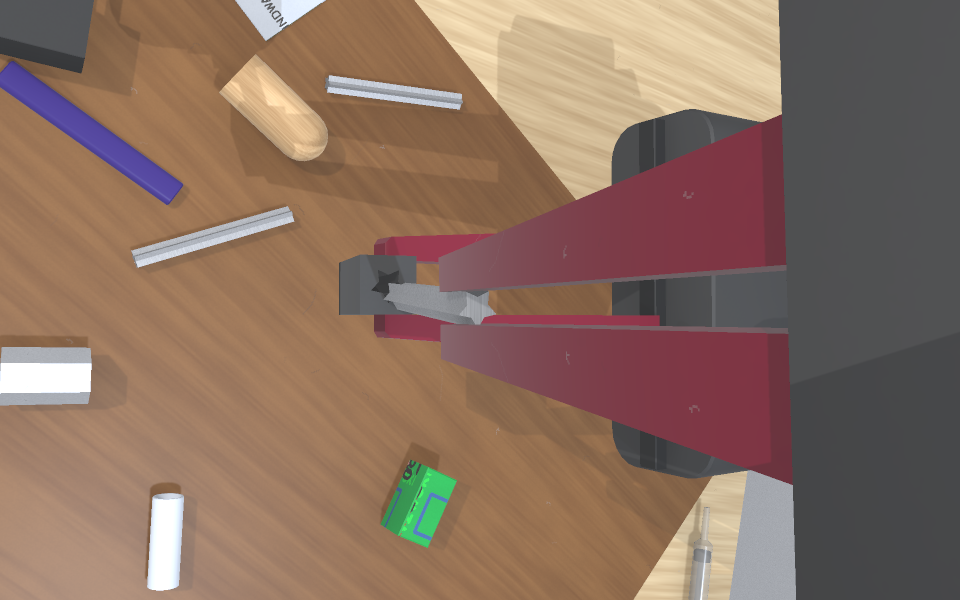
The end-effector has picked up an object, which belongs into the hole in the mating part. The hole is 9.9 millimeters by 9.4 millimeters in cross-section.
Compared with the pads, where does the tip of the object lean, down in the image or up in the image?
Up
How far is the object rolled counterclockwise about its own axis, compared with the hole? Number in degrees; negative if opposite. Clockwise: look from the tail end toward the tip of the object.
2
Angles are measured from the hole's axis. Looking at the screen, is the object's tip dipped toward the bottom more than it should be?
No
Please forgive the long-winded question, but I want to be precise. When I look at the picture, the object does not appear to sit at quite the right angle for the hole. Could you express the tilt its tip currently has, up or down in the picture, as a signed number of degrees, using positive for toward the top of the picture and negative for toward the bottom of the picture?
+4°
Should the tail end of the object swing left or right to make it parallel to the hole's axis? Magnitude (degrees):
0°
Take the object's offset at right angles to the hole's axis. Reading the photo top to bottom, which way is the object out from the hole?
Toward the bottom
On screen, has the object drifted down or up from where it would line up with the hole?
Down
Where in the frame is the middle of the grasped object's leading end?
[397, 294]
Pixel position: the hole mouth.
[388, 284]
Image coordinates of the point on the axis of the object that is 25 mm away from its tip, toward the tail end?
[419, 298]
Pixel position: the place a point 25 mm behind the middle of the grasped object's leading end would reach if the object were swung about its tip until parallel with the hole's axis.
[419, 292]
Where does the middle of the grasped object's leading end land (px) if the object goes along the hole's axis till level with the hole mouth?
[396, 294]
